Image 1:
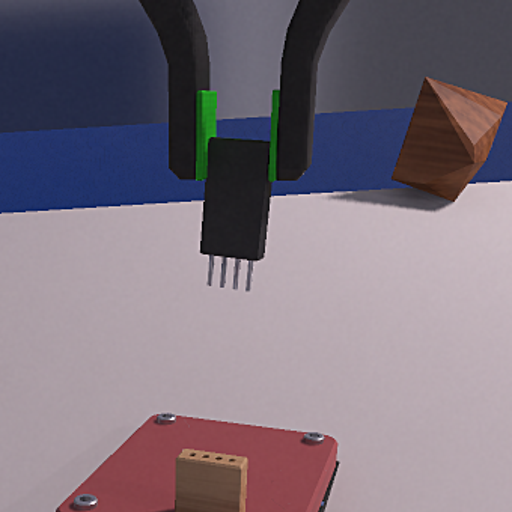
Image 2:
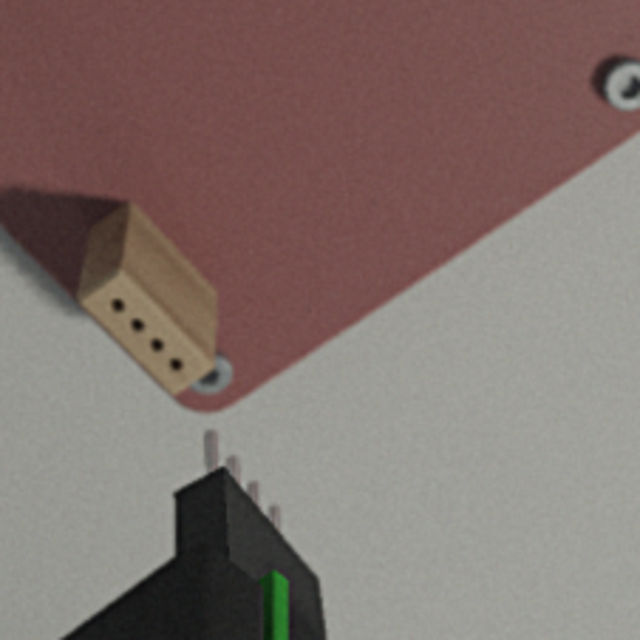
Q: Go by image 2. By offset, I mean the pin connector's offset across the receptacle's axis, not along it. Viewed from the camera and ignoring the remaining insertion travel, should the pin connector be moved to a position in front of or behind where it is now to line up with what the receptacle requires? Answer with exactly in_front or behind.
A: behind
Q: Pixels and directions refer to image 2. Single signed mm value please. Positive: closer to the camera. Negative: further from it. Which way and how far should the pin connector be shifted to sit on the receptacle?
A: -9
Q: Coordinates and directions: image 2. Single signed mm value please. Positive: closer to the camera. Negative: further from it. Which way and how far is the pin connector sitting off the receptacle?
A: 9
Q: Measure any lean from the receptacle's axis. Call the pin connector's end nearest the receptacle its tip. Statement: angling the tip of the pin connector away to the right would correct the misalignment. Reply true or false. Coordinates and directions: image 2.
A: true
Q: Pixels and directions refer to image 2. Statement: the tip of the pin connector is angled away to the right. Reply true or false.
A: false
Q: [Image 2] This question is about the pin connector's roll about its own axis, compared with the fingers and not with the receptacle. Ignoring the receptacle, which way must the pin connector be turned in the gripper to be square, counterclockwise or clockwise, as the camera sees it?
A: It must be turned counterclockwise in the gripper.
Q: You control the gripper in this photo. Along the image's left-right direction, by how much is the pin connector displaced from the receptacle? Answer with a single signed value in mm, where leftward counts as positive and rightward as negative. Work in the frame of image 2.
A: -8 mm
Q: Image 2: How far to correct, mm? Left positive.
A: 8 mm
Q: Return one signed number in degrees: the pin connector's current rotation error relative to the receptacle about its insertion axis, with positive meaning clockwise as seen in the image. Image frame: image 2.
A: 7
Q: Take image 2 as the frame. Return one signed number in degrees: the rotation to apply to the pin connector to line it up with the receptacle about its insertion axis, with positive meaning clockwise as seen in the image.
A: -7
